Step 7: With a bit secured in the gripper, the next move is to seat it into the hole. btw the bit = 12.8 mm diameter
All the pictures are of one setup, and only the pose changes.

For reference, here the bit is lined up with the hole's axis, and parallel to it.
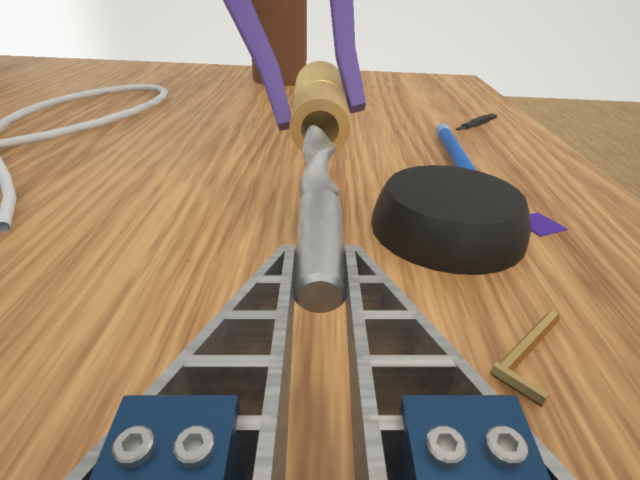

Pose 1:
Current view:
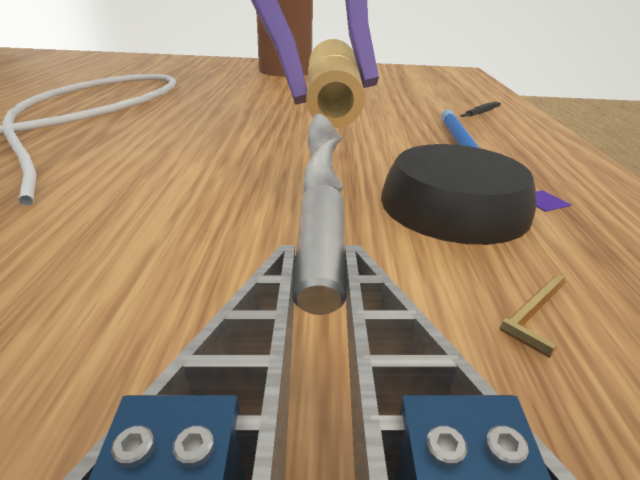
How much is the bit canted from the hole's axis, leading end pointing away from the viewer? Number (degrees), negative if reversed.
-4
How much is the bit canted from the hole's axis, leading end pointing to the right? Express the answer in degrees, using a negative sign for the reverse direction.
2

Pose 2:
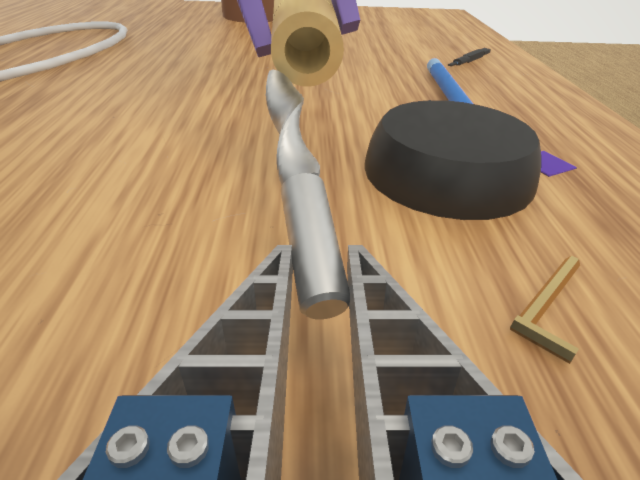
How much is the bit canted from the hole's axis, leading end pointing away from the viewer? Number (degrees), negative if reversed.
-13
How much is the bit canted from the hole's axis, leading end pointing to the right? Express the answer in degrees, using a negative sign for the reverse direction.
-7

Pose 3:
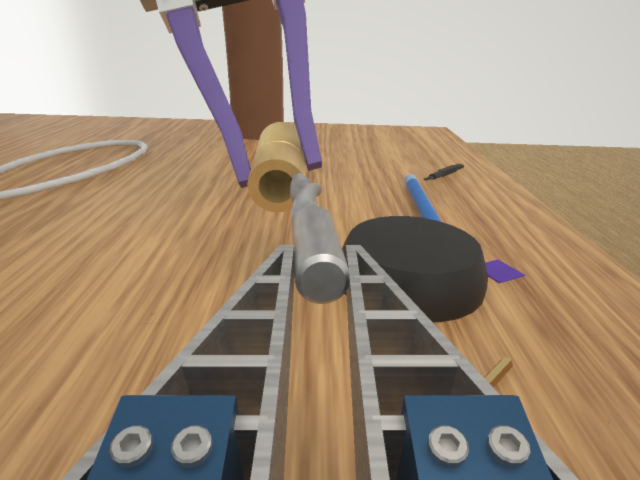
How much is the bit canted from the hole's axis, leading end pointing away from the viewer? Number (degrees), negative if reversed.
10
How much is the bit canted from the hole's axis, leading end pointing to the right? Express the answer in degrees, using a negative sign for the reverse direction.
-2

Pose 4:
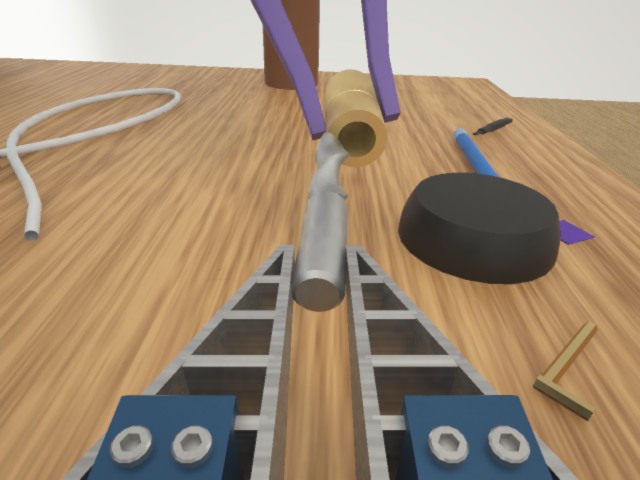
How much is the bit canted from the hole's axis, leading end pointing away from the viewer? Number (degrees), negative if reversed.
3
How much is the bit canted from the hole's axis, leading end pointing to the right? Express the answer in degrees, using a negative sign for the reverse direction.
4
